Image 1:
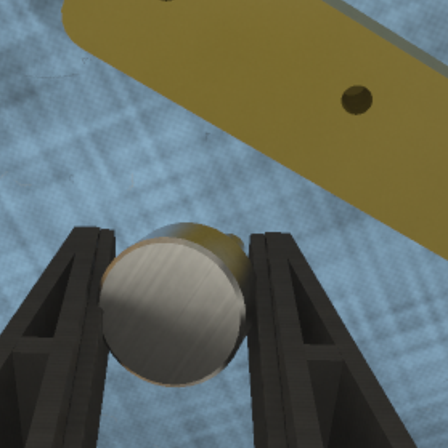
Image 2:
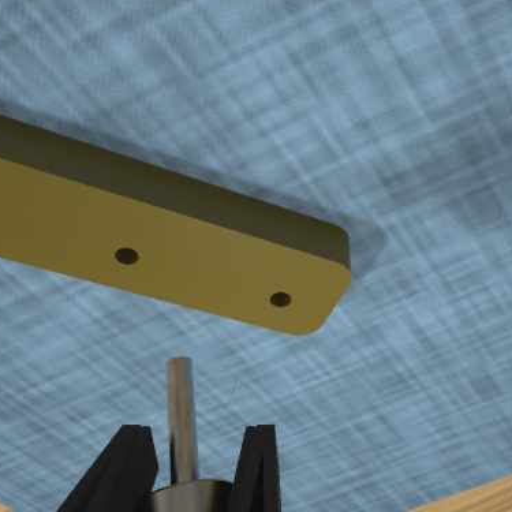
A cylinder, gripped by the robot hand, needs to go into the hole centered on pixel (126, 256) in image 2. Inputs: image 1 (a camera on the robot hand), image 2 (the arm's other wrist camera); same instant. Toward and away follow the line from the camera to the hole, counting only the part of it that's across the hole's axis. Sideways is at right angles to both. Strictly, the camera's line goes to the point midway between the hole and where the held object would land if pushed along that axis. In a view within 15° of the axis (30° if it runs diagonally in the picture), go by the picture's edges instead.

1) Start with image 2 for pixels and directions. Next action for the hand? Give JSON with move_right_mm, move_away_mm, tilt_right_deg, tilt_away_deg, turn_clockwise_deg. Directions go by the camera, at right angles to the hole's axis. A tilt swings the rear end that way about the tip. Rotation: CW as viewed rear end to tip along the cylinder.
{"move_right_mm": -15.2, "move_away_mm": 16.6, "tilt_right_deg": -14, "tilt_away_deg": -12, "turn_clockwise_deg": 0}
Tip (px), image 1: (228, 249)
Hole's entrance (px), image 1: (356, 100)
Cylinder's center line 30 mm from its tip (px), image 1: (172, 309)
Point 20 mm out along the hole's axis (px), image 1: (368, 141)
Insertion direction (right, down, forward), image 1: [0.07, -0.41, 0.91]
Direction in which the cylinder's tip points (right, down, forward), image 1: [0.22, -0.12, 0.97]
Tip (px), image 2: (178, 362)
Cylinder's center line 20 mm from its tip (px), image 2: (185, 478)
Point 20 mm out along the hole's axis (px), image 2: (105, 324)
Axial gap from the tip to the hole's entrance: 38.8 mm
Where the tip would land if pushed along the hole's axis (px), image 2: (207, 218)
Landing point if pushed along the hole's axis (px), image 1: (239, 146)
